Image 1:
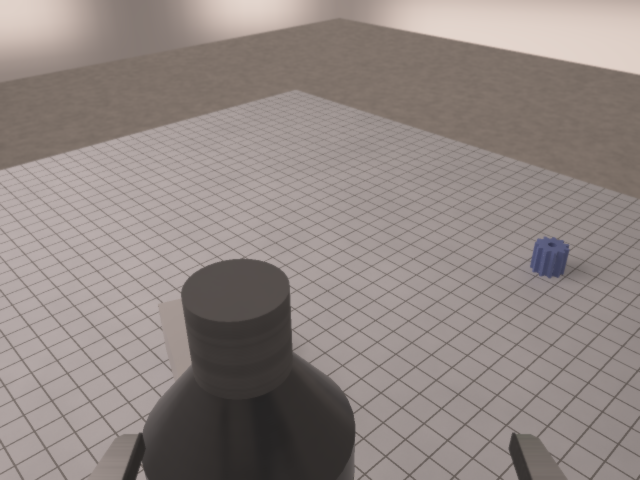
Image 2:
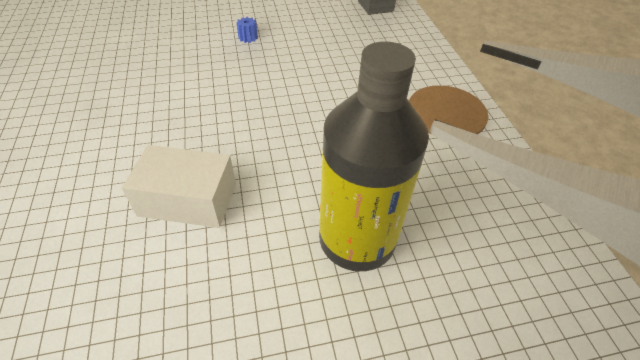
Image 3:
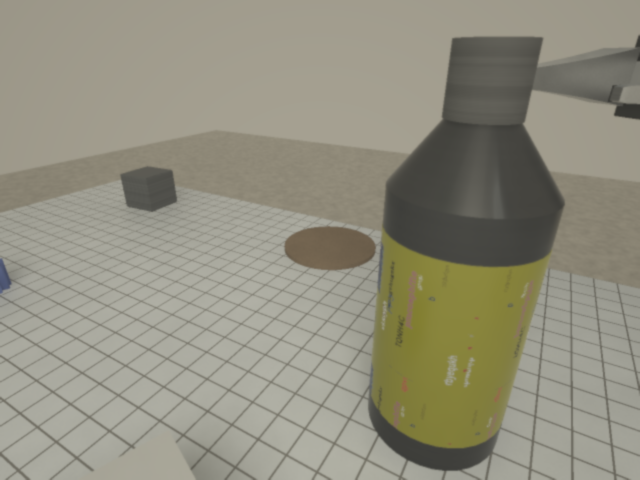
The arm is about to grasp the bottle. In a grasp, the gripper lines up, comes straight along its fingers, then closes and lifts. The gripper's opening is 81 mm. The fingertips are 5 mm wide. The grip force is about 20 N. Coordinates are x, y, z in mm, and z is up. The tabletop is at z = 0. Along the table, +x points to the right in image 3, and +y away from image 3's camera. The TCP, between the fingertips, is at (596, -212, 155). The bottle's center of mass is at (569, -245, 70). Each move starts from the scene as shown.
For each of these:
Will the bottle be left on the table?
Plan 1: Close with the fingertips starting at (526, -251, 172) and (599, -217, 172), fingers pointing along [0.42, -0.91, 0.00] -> Yes.
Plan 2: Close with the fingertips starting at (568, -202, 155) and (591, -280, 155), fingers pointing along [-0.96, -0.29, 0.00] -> Yes.
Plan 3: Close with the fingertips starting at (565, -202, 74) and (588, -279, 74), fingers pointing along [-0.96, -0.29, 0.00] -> No.
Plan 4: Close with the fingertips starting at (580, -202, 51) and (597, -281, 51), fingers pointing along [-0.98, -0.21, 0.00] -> Yes.
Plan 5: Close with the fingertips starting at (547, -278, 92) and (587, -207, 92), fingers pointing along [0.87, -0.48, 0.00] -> No.
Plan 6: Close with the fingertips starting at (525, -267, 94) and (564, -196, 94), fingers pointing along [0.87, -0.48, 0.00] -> Yes.
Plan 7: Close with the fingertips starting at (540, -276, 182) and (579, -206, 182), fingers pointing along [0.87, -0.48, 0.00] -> Yes.
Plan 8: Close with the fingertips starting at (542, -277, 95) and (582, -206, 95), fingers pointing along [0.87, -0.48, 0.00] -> No.
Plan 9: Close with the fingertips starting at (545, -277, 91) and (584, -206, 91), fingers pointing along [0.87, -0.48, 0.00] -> No.
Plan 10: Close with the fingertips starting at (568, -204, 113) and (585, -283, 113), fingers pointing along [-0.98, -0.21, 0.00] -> No.
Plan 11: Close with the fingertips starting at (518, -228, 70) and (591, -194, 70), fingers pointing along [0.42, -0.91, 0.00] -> Yes.
